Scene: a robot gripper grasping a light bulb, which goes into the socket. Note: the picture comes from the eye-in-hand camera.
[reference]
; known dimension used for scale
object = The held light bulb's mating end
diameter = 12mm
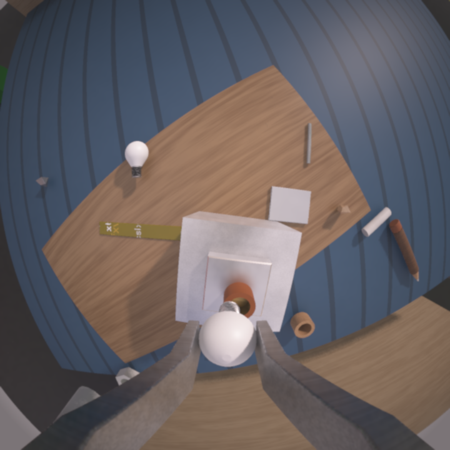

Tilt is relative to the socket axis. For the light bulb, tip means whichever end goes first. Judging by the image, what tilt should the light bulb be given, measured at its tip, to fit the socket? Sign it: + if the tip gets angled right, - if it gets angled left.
-2°
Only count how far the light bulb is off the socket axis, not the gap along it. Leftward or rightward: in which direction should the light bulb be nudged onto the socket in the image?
Rightward
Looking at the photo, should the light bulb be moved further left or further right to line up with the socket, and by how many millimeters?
Further right, 6 mm
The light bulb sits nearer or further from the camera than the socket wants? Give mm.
Nearer, 3 mm.
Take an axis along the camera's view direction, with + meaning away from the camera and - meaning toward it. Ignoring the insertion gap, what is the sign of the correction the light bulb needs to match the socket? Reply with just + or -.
+
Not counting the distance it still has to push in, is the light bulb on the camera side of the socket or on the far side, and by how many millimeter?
On the camera side, 3 mm.
